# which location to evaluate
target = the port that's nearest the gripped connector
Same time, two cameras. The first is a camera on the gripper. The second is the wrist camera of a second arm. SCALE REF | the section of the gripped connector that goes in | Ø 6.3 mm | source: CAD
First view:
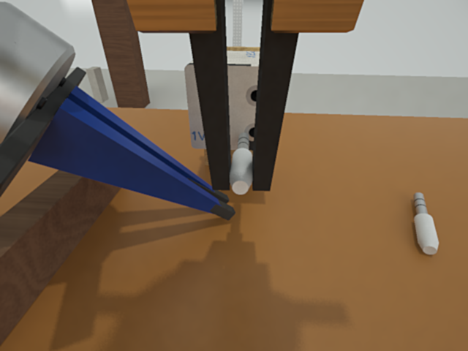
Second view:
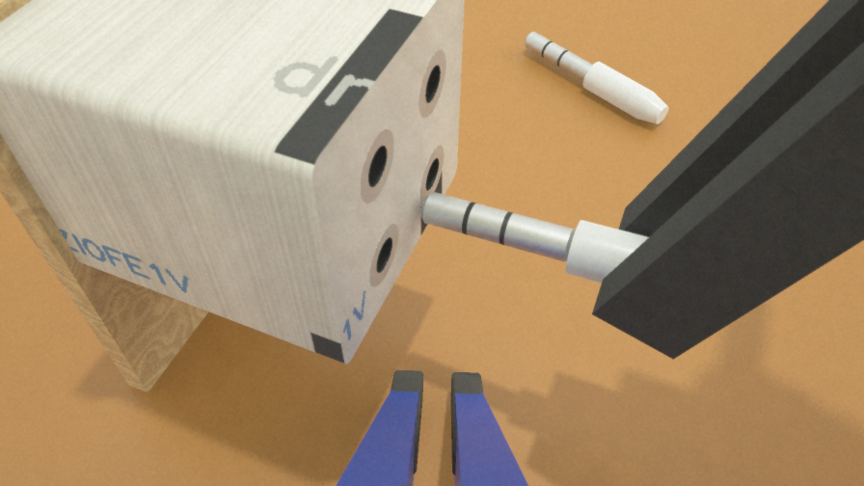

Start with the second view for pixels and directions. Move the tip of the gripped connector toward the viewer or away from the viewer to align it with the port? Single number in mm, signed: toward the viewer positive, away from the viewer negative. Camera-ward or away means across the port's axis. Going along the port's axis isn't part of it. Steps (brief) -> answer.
The second view: tip at (425, 206), port at (432, 174)
The first view: tip at (243, 136), port at (254, 132)
Let g be the gap along the axis, d the offset away from the second view's camera, and s the offset downward in the second view
s ≈ 6.4 mm
In the second view it looks 0.5 mm out along the axis: 0.96 g + 0.27 d - 0.01 s = 0.5
In the first view it looks 2.3 mm out along the axis: 0.4 g + 0.75 d + 0.53 s = 2.3
Solving: g = 1.2 mm, d = -2.1 mm
Answer: -2.1

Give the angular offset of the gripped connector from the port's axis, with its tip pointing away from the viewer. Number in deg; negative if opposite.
4

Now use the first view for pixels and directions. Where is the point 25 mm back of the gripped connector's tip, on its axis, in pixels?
(242, 153)

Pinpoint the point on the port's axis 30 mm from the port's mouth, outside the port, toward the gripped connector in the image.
(255, 156)

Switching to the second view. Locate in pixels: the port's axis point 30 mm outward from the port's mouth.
(578, 218)

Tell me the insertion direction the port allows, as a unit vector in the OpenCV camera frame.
[-0.92, -0.30, 0.24]

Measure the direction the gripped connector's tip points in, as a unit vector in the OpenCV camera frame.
[-0.92, -0.26, 0.31]

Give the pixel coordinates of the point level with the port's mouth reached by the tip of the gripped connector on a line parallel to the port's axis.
(420, 204)

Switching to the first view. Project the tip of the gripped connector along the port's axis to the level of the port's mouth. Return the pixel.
(243, 136)

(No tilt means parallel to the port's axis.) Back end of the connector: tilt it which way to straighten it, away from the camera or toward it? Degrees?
Away from the camera, 4°

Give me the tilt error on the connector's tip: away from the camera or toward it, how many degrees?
Away from the camera, 4°
